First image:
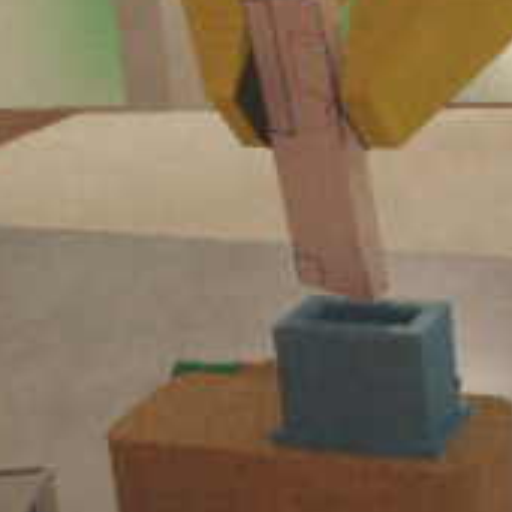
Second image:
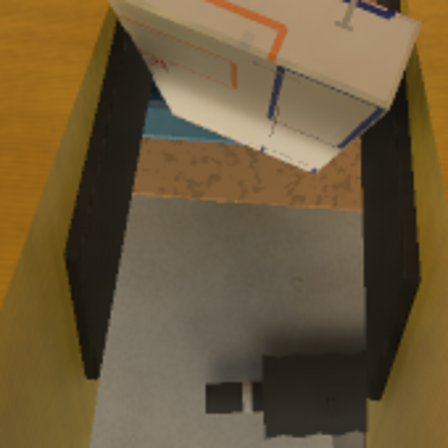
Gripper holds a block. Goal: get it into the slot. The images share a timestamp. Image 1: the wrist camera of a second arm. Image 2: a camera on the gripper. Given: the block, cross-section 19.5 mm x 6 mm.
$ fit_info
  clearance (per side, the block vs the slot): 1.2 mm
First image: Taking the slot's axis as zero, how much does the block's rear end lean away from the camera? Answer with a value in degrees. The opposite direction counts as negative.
-10

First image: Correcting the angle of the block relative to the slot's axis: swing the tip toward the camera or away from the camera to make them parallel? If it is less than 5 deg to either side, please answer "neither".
toward

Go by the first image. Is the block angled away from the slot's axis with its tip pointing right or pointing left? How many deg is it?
right, 5 deg

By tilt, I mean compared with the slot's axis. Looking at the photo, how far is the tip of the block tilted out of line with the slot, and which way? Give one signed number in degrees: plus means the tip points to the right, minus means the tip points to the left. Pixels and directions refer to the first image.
5°

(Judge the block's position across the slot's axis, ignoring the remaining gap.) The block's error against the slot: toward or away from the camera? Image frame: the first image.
Away

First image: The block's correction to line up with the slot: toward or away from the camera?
Toward

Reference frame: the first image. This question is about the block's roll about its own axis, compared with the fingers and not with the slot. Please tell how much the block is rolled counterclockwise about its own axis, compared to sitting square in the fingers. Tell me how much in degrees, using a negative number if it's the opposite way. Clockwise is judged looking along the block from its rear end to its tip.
-18

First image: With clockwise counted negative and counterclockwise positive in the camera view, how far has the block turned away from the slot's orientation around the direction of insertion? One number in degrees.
-18°

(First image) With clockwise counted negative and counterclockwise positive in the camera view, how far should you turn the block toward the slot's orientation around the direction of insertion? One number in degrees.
+18°
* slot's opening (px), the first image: (362, 313)
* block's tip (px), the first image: (344, 287)
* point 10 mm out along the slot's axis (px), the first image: (357, 266)
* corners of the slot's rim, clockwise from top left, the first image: (304, 317), (321, 303), (420, 308), (405, 323)
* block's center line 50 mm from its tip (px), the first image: (301, 62)
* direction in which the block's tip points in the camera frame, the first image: [0.14, 0.91, 0.40]
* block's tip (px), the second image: (252, 122)
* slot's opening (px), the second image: (209, 72)
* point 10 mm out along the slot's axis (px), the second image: (205, 74)
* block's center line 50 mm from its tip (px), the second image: (259, 48)
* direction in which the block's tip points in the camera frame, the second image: [-0.02, 0.24, 0.97]
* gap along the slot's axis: 3.0 mm
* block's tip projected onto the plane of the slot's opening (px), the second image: (252, 121)
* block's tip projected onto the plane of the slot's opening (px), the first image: (345, 301)
